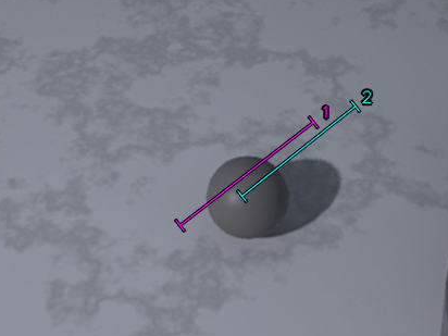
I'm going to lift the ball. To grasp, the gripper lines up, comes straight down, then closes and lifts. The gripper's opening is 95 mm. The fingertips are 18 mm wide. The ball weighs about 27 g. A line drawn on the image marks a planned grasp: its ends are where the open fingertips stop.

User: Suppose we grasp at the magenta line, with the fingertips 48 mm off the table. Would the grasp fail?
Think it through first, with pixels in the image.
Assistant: Open fingertips: [180, 225] and [313, 122]
Way in: clear.
Between the pads: nothing. They close 4 mm short of it.
Answer: Yes
